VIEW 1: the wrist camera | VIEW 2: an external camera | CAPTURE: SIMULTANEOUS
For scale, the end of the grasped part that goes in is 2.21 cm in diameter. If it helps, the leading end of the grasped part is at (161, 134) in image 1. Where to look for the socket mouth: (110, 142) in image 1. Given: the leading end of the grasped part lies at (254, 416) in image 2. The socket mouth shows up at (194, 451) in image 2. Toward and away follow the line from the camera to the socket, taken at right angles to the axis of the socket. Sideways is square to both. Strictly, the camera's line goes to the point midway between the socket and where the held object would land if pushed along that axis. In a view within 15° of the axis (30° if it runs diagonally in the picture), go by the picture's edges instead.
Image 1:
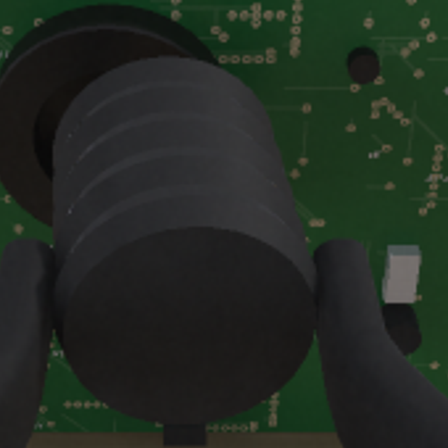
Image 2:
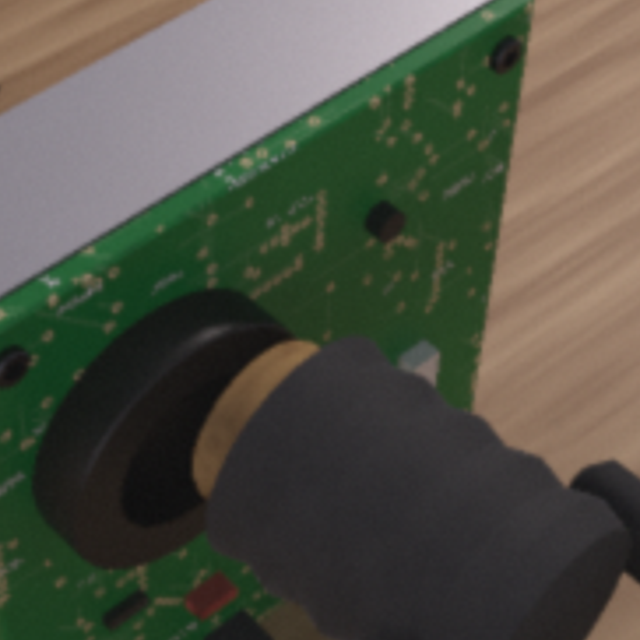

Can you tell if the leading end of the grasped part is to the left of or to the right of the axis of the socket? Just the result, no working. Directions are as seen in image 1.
Right
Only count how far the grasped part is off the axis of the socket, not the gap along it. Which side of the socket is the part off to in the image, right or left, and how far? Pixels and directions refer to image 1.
Right, 7.1 mm
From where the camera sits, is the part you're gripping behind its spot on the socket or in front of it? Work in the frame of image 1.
In front
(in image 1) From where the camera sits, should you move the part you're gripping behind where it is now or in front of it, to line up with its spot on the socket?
Behind
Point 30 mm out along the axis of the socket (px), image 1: (97, 263)
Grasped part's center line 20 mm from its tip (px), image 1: (172, 212)
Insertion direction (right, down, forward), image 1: [0.00, -0.57, 0.82]
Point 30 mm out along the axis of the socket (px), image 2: (372, 612)
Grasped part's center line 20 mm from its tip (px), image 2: (383, 512)
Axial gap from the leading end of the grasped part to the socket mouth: 2.4 mm
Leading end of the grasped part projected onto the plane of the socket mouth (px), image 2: (241, 405)
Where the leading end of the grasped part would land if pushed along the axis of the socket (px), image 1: (161, 126)
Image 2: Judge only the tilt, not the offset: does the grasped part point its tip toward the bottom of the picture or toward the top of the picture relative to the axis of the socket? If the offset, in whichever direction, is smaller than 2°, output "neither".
Down
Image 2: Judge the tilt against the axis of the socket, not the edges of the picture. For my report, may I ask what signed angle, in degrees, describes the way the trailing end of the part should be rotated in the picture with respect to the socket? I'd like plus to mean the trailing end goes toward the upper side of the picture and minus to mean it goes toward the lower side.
-5°
